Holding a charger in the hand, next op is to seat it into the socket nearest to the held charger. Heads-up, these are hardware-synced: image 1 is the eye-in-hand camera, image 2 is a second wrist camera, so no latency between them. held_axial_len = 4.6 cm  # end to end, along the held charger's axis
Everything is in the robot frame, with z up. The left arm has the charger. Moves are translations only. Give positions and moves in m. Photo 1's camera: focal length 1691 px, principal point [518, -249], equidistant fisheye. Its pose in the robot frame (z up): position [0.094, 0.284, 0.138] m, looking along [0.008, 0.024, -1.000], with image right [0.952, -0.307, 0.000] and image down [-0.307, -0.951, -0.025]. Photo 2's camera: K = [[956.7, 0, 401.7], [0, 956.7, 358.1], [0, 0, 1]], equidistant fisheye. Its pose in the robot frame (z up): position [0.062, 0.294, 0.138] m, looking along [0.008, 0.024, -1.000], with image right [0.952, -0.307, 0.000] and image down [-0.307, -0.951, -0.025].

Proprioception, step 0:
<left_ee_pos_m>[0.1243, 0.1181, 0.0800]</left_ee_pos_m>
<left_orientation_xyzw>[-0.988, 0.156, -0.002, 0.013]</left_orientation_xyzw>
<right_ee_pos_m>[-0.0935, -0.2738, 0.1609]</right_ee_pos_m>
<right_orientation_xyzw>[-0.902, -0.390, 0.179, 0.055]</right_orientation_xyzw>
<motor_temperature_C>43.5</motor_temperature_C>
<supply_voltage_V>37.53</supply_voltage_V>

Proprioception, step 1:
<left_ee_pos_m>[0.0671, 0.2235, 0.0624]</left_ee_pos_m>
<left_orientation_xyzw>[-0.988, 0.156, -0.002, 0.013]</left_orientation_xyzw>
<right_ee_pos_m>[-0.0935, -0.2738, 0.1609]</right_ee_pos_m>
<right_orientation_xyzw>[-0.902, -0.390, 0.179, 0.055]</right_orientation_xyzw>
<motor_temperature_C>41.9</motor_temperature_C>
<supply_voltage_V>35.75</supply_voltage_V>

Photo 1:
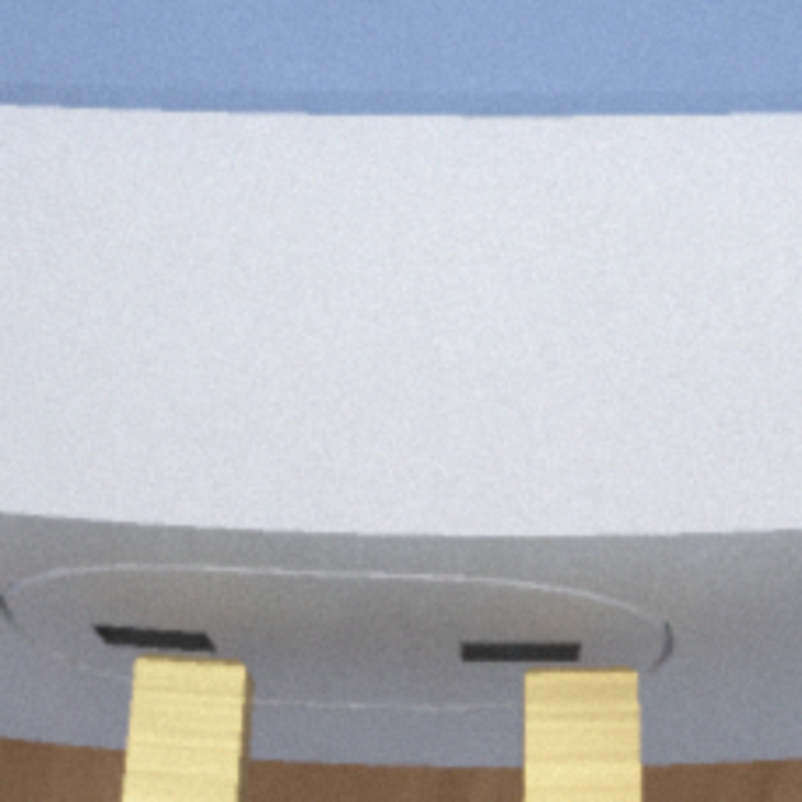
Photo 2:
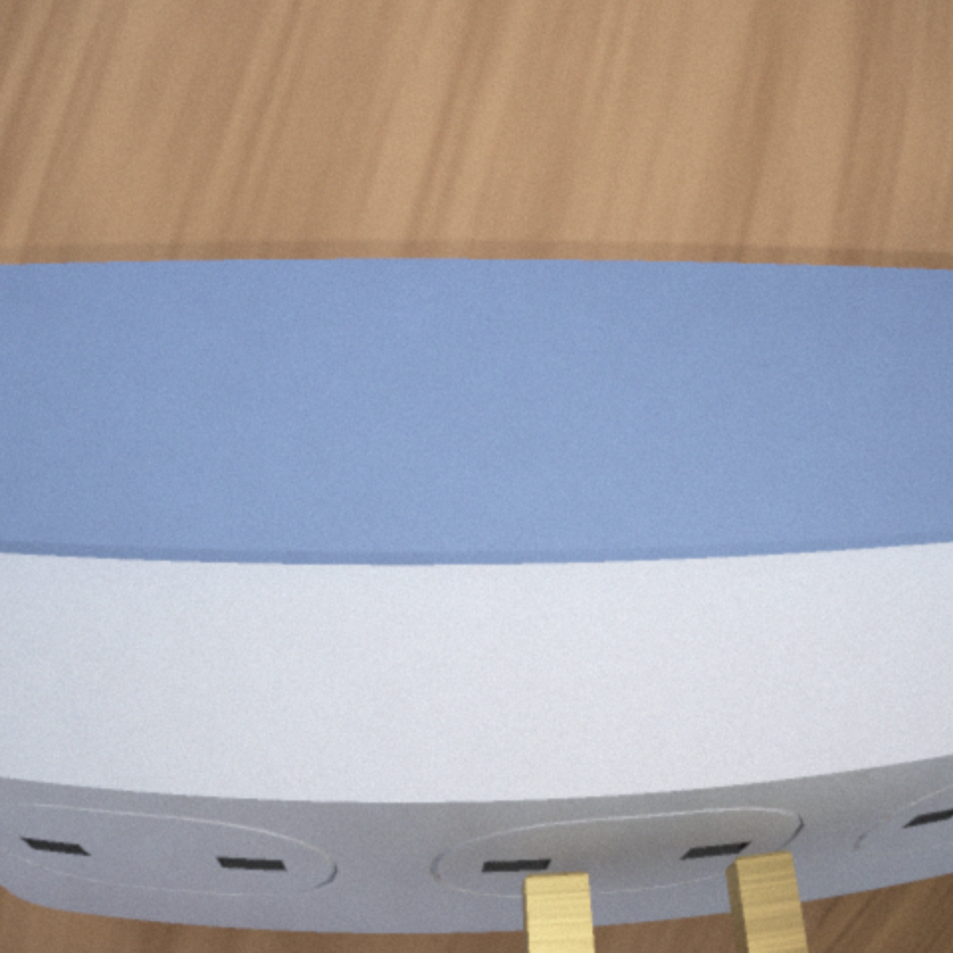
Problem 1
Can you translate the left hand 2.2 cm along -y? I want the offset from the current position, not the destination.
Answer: [0.0000, -0.0220, 0.0000]

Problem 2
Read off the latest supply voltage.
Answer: 35.75 V
